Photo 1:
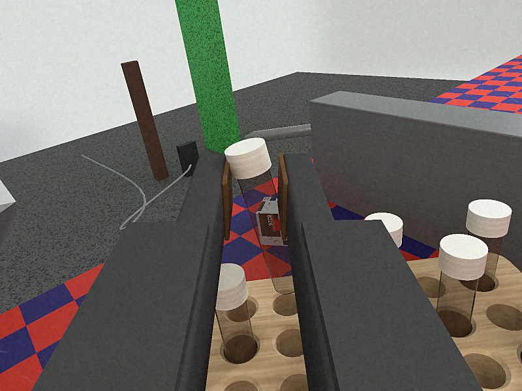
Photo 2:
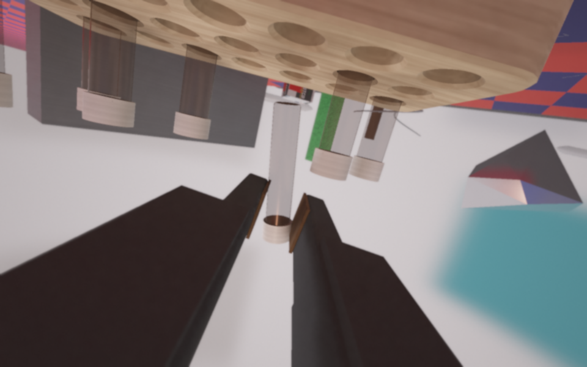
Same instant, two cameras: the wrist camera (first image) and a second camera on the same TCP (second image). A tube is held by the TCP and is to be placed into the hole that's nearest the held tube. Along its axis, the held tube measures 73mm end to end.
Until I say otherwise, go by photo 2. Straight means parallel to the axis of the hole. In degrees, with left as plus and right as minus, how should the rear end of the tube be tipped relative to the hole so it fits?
+8°

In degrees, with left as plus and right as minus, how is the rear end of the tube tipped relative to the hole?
-8°

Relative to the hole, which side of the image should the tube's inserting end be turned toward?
Right

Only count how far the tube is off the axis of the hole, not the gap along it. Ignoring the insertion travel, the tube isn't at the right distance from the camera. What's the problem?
It's too close to the camera.

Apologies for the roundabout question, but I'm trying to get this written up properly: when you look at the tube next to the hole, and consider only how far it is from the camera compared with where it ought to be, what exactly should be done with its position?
Move it farther from the camera

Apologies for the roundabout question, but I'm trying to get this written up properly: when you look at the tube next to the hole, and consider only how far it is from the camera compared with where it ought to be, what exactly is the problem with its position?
It's too close to the camera

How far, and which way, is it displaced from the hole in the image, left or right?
1.7 mm left
